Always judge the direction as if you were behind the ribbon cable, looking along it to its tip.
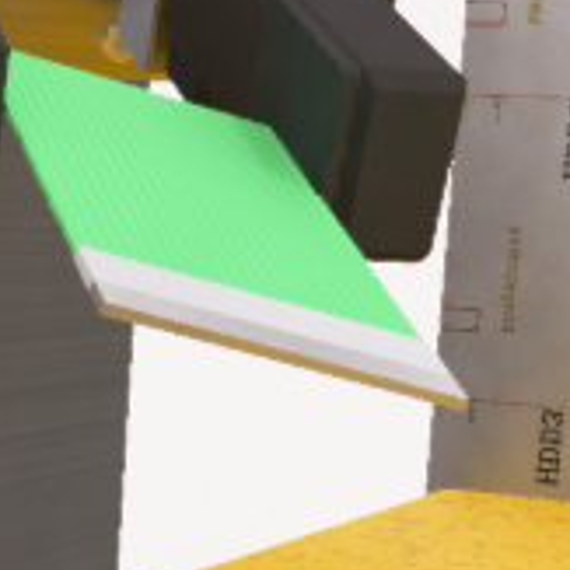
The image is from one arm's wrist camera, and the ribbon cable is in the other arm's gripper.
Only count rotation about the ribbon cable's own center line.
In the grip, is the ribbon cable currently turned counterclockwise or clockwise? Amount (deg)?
counterclockwise, 13°
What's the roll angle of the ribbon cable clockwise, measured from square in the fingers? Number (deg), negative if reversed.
-13
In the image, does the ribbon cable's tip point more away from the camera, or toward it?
toward
